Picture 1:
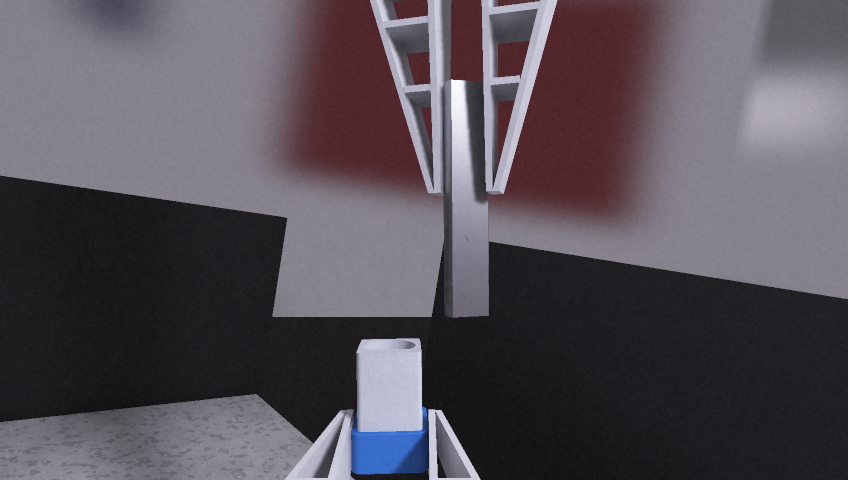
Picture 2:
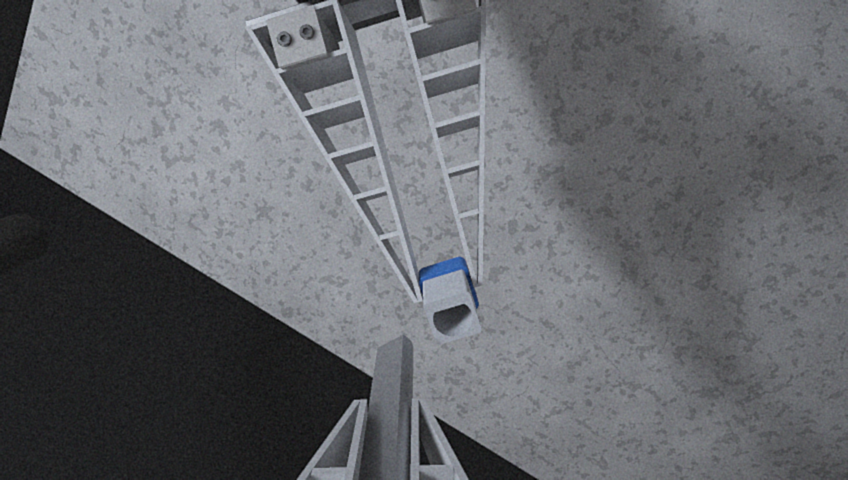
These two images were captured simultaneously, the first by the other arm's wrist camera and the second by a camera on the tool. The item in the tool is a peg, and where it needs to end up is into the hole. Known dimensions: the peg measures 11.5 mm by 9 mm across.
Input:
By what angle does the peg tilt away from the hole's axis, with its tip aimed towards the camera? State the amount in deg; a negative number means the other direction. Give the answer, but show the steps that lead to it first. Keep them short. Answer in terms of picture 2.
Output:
Tip at (395, 349)
50 mm back along its center line: (385, 469)
If it were straight, that would be at (386, 469)
The difference has a component of 0.2 px away from the camera
At about 3.61 px/mm, that's 0.2 / 3.61 = 0.1 mm
Its rear end leans asin(0.1 / 50) = 0° that way
Final answer: 0
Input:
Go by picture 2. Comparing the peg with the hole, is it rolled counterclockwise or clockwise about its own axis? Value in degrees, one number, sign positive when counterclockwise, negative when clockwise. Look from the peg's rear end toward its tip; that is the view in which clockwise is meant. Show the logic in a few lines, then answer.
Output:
Across its tip, its midline runs from (380, 356) to (411, 341)
Matched to the hole, that would run from (378, 354) to (412, 344)
So it's rolled about 12° counterclockwise
Final answer: 12
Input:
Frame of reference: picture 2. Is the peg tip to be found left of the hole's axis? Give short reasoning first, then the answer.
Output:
Tip at (395, 349), hole at (452, 318)
Gap along the axis ≈ 7.4 mm
Pushed straight in, it lands at (396, 337)
Its miss has a component of 57.1 px left
Scale that way ≈ 3.03 px/mm
Offset = 57.1 / 3.03 = 18.8 mm
Final answer: yes
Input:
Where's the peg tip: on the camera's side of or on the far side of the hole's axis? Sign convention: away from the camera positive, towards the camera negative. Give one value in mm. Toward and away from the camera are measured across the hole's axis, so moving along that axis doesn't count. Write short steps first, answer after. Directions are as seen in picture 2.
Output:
Picture 2: tip at (395, 349), hole at (452, 318)
Picture 1: tip at (466, 314), hole at (389, 345)
Let g be the gap along the axis, d the offset away from picture 2's camera, and s the offset to the right in picture 2
s ≈ -18.8 mm
In picture 2 it looks 6.8 mm out along the axis: 0.47 g + 0.88 d + 0.11 s = 6.8
In picture 1 it looks 7.2 mm out along the axis: 0.98 g + 0.21 d + 0.07 s = 7.2
Solving: g = 7.4 mm, d = 6.1 mm
Final answer: 6.1
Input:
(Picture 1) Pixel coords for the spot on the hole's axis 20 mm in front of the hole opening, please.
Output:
(388, 267)
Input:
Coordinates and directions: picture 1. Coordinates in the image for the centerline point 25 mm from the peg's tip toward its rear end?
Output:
(466, 217)
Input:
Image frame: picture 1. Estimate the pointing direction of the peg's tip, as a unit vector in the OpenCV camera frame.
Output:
[0.01, 1.00, 0.01]
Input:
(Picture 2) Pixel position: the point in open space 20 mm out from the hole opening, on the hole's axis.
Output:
(457, 351)
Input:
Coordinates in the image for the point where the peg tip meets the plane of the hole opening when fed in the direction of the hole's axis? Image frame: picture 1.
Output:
(466, 343)
